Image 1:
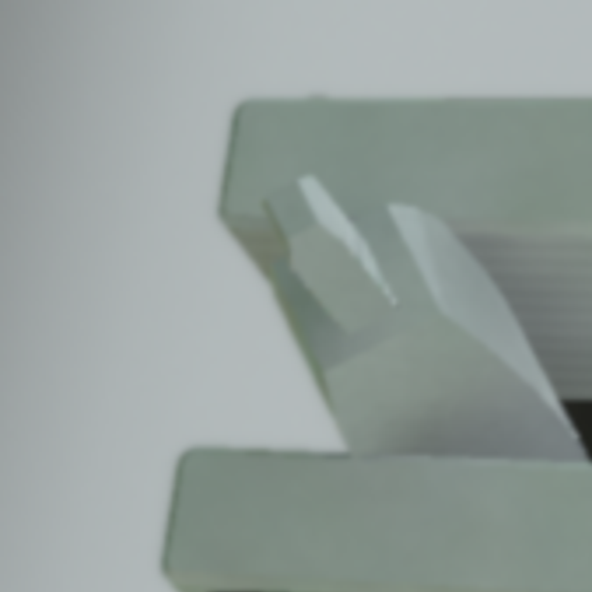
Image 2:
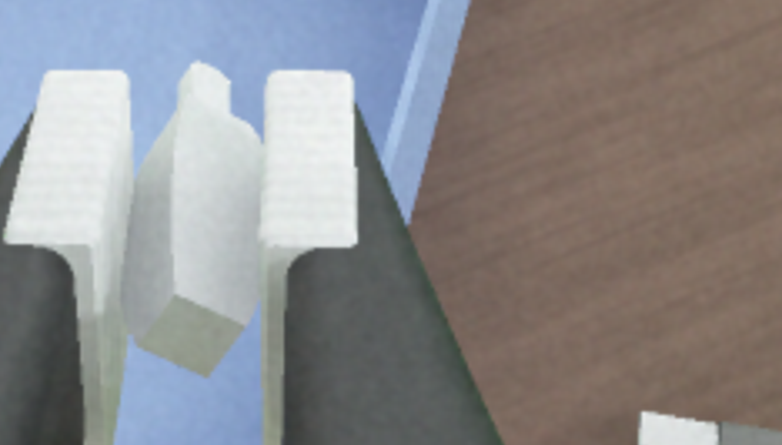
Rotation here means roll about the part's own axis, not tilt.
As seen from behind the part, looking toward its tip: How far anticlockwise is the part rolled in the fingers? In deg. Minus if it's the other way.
-31
